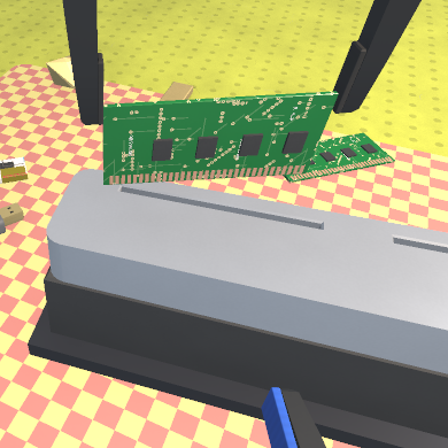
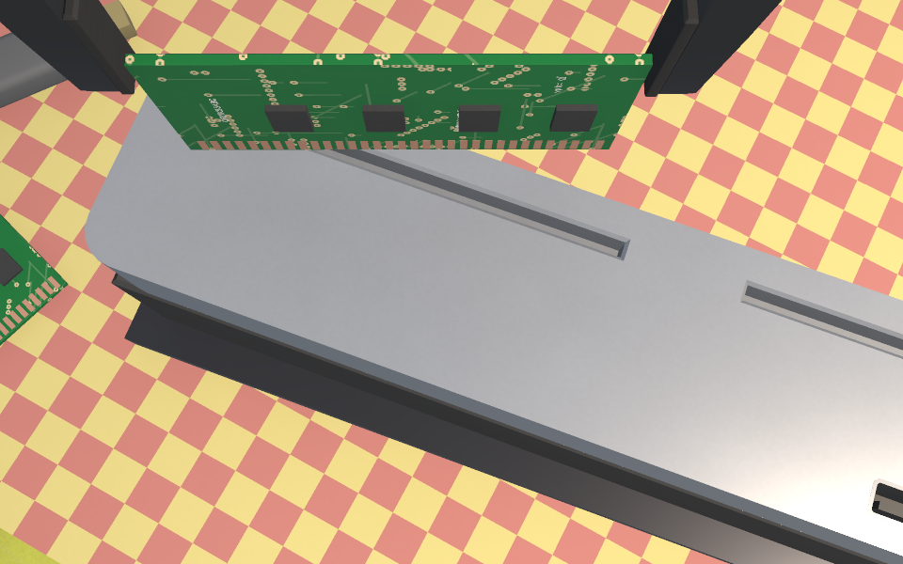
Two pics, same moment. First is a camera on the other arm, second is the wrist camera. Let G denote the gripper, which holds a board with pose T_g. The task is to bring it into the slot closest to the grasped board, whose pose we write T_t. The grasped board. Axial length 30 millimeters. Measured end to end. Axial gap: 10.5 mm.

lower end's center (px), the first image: [204, 178]
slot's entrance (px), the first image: [216, 205]
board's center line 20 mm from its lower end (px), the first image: [214, 128]
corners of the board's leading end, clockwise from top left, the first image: [107, 182], [300, 171], [301, 174], [107, 185]
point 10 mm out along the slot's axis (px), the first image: [221, 183]
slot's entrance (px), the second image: [434, 182]
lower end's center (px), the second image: [400, 145]
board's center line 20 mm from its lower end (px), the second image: [393, 92]
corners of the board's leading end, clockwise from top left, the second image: [199, 141], [600, 140], [600, 149], [199, 150]
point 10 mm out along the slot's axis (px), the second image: [434, 161]
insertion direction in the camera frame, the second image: [-0.02, 0.23, 0.97]
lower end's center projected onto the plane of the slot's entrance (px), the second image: [402, 168]
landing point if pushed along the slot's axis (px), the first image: [199, 201]
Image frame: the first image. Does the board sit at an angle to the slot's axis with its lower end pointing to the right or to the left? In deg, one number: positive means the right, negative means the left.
0
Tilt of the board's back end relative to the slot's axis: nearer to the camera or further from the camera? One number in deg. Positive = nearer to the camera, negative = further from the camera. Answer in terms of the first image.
1
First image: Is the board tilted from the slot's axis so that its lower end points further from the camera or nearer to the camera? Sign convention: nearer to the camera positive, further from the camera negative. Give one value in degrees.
-1
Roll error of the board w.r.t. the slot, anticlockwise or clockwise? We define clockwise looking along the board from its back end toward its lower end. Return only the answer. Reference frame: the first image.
anticlockwise
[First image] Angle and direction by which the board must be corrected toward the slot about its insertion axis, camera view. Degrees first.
20° clockwise
